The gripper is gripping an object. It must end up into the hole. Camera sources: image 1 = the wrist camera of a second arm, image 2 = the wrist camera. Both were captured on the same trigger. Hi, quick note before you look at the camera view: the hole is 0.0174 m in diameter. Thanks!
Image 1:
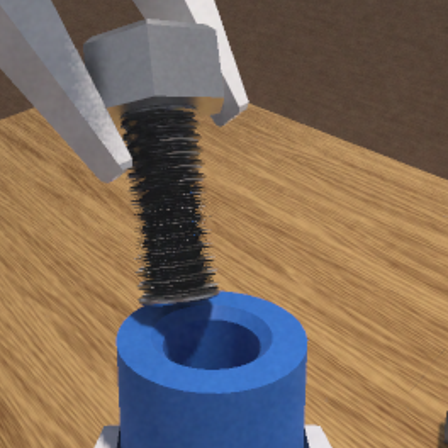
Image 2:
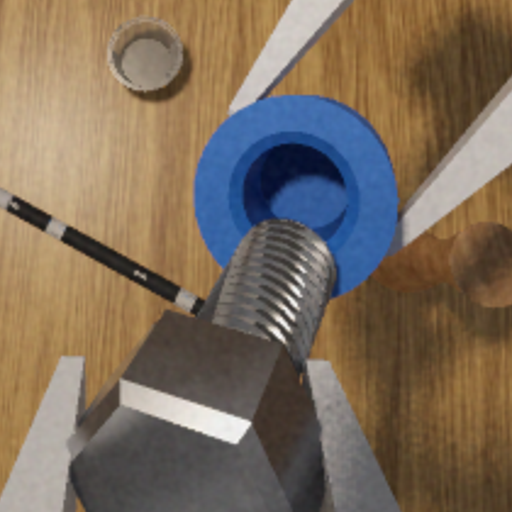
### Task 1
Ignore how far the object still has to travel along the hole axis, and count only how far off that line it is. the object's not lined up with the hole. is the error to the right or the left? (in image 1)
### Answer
to the left

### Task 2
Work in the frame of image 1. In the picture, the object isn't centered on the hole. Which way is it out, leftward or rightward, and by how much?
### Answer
Leftward, 5.8 mm

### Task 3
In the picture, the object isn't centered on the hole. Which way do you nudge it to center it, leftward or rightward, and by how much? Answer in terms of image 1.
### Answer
Rightward, 5.8 mm

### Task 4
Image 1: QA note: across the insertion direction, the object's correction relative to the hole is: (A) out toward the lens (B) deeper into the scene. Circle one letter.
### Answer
A

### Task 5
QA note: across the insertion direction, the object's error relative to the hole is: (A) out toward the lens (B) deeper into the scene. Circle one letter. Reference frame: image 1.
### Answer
B

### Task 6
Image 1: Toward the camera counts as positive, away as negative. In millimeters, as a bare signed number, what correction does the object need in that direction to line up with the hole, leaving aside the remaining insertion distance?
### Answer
7.6

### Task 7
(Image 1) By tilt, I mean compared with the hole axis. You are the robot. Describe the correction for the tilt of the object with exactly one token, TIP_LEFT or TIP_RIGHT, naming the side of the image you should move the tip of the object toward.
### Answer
TIP_LEFT

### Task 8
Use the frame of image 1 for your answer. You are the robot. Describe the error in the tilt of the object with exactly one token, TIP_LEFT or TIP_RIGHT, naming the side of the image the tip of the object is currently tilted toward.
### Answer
TIP_RIGHT

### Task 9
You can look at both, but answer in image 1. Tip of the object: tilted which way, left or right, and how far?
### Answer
6.1° to the right

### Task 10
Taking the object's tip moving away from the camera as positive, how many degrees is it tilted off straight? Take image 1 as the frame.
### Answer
-20.6°

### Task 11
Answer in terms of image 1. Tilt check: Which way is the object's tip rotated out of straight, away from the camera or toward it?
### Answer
The tip is rotated 20.6° toward the camera.

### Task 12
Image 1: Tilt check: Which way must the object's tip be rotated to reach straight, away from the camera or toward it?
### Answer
The tip must be rotated 20.6° away from the camera.
